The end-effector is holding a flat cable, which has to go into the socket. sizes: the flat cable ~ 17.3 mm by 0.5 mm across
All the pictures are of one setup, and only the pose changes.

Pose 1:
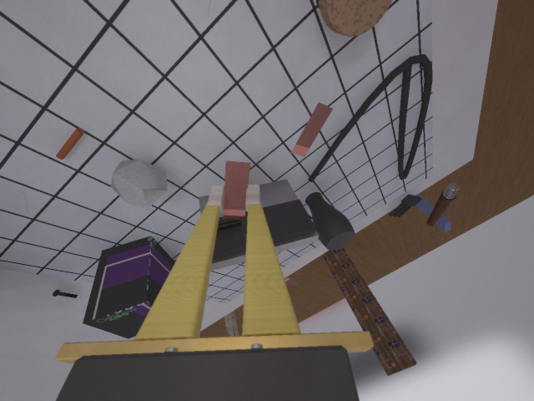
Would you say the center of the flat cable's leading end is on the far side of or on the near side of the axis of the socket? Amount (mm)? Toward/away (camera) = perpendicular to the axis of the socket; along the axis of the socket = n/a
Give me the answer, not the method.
Far side, 0.1 mm

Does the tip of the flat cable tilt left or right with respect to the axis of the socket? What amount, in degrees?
Left, 11 deg

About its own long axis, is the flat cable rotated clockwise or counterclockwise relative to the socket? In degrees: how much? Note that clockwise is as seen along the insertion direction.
Clockwise, 12 deg

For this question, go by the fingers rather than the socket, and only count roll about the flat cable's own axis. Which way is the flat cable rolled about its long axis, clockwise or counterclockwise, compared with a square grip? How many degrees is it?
Counterclockwise, 5 deg

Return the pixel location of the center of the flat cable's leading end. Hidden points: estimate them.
(233, 219)

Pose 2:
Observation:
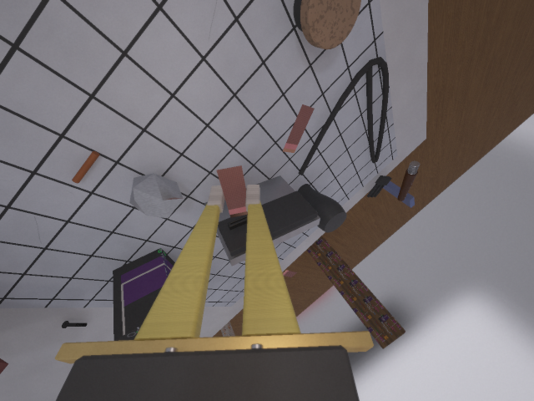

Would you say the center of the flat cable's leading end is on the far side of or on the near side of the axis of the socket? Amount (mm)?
Near side, 5.9 mm

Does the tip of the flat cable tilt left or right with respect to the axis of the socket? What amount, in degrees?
Right, 3 deg

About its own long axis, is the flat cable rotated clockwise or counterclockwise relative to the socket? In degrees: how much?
Clockwise, 16 deg

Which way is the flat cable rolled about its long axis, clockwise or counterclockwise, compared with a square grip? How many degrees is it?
Counterclockwise, 10 deg

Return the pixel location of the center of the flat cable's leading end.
(240, 215)

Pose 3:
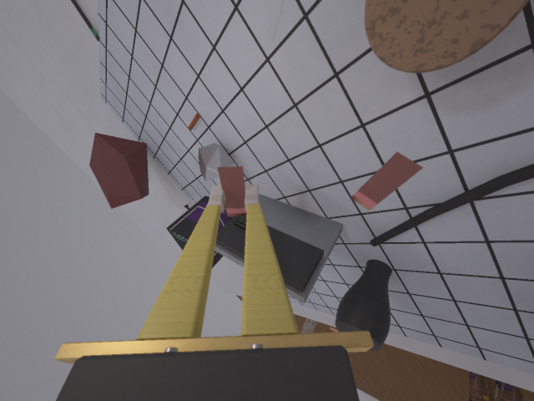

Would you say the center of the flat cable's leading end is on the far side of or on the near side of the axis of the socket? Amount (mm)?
Near side, 2.0 mm

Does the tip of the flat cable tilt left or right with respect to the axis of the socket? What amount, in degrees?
Left, 6 deg

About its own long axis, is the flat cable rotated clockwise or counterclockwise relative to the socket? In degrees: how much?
Counterclockwise, 35 deg

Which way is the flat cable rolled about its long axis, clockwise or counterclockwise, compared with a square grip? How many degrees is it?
0 deg

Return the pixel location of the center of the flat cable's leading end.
(238, 216)

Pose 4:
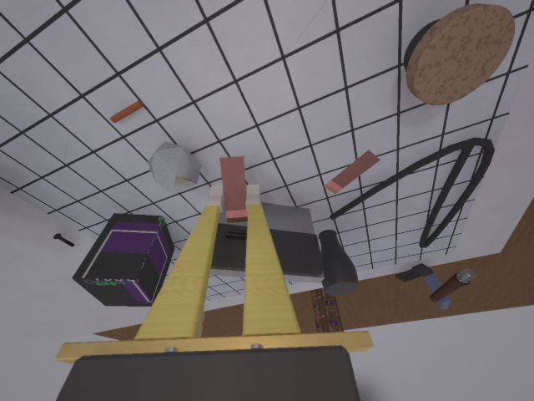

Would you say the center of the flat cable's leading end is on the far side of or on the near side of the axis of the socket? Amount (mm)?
Far side, 3.3 mm

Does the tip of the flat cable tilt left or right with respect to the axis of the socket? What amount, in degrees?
Right, 15 deg

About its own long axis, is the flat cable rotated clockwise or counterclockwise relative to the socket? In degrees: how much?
Counterclockwise, 1 deg

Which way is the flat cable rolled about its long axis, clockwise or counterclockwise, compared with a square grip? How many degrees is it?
Counterclockwise, 3 deg

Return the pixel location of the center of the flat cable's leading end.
(238, 222)

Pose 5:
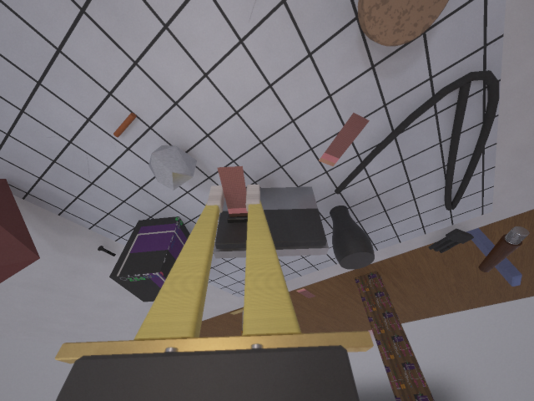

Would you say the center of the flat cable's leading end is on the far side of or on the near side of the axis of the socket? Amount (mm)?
Near side, 2.1 mm

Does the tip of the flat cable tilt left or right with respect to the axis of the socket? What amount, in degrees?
Right, 2 deg

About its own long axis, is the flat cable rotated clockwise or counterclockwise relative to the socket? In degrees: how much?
0 deg

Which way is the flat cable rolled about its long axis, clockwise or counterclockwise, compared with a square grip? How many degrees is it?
0 deg

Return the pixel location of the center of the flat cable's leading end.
(239, 216)

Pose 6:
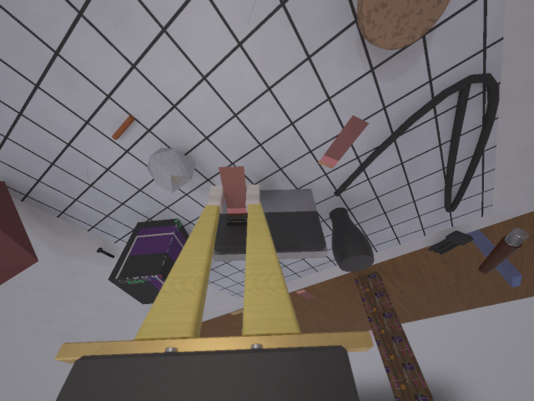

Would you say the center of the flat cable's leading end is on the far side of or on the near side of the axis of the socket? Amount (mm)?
0.0 mm

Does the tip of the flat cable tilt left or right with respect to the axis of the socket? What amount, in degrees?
0 deg

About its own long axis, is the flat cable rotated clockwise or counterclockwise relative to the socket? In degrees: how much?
0 deg

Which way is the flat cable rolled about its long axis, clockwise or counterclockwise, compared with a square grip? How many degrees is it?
0 deg

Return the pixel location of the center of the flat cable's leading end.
(238, 216)
